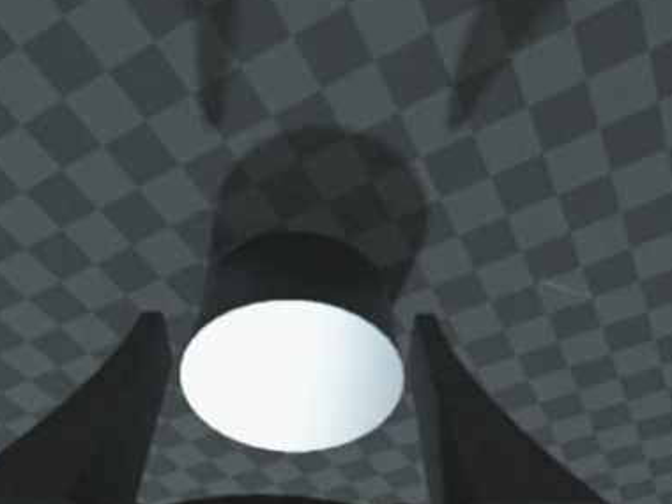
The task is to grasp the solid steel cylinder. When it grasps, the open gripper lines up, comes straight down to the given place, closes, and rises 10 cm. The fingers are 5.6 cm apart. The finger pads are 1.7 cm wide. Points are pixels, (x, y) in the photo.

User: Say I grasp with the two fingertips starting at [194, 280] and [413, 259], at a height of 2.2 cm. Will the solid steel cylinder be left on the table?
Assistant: Yes.
